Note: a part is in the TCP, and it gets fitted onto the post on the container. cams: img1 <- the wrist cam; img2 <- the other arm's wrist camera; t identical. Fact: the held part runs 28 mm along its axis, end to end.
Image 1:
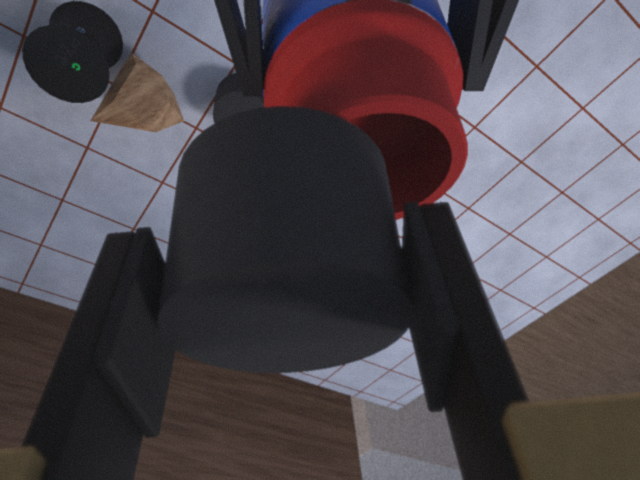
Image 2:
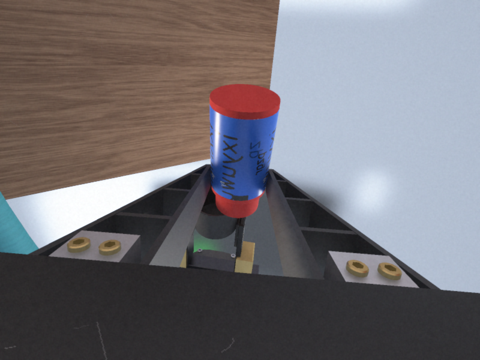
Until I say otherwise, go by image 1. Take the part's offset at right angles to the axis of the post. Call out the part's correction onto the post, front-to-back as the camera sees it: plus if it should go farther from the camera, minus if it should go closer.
-1 mm

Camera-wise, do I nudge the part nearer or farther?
nearer

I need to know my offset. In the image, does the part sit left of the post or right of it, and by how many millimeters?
Left of it, 17 mm
